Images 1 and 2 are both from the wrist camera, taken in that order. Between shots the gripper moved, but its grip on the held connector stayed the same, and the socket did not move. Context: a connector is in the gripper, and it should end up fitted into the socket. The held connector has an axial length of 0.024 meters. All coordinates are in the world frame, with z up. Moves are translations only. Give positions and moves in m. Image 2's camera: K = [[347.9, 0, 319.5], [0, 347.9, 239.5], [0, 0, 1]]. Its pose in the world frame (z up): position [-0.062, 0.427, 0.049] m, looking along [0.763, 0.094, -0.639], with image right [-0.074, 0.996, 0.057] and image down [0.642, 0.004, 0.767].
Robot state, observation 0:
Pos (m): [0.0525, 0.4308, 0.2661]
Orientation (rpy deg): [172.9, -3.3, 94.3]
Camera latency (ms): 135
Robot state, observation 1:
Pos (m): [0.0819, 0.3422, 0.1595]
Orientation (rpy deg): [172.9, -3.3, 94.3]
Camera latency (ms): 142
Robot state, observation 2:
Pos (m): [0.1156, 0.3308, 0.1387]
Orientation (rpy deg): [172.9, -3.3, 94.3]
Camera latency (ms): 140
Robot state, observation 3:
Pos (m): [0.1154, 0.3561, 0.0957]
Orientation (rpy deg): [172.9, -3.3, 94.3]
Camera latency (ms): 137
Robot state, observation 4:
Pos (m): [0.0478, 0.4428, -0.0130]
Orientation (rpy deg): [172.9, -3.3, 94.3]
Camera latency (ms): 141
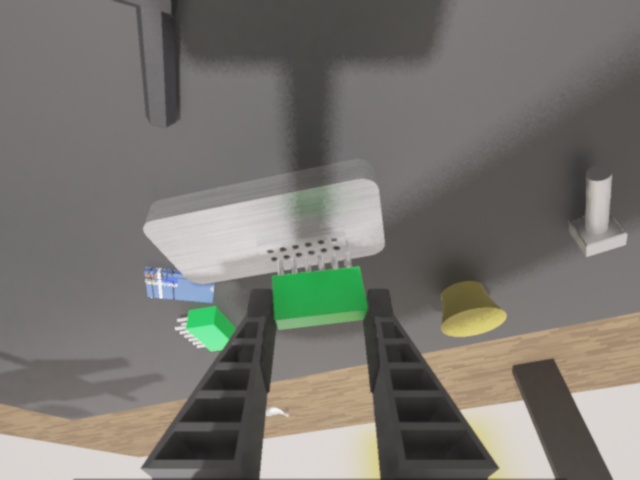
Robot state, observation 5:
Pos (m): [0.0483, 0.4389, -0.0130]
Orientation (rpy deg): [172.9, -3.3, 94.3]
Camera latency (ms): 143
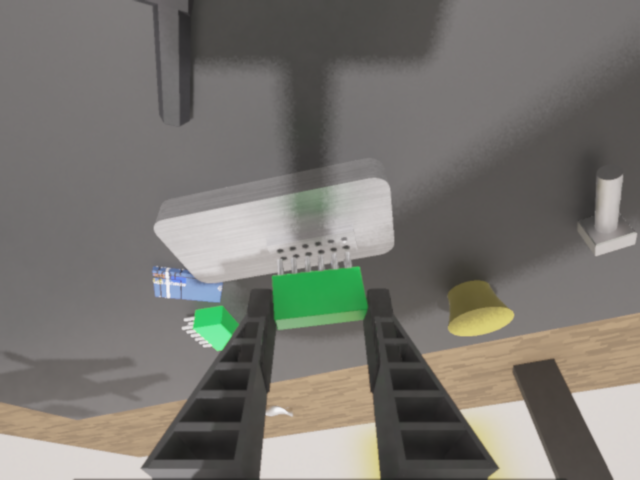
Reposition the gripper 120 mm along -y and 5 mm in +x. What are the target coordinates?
[0.0533, 0.3189, -0.0130]

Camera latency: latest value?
143 ms

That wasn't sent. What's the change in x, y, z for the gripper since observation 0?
[-0.0042, 0.0081, -0.2791]

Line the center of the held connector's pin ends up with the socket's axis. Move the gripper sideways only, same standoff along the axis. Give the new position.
[0.0483, 0.4390, -0.0130]
